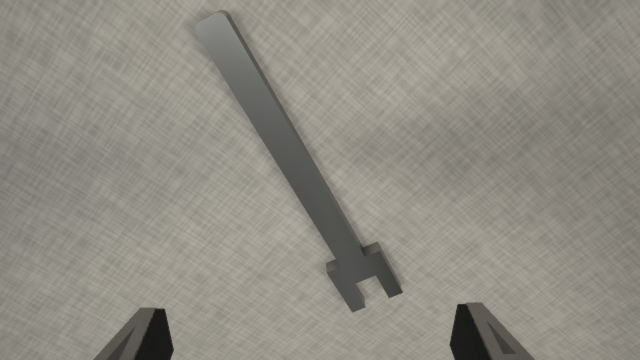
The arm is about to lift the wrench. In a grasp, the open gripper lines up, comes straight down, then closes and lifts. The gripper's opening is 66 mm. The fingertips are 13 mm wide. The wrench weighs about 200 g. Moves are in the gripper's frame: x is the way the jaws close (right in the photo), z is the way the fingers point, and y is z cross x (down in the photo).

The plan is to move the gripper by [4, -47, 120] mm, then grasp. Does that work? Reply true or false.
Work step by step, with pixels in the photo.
Open fingertips: [241, 31] and [396, 30]
Their height above the table: 5 mm
Way in: a finger hits the wrench at [236, 34].
Answer: false

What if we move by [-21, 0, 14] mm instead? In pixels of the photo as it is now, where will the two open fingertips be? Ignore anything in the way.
[102, 288] and [355, 284]

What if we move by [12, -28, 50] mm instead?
[240, 134] and [455, 132]

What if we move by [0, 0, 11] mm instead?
[182, 295] and [440, 291]

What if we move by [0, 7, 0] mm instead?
[174, 350] and [448, 345]

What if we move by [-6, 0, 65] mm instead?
[203, 191] and [384, 190]

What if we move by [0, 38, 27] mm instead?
[211, 351] and [412, 347]

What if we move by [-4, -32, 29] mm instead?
[166, 152] and [421, 150]
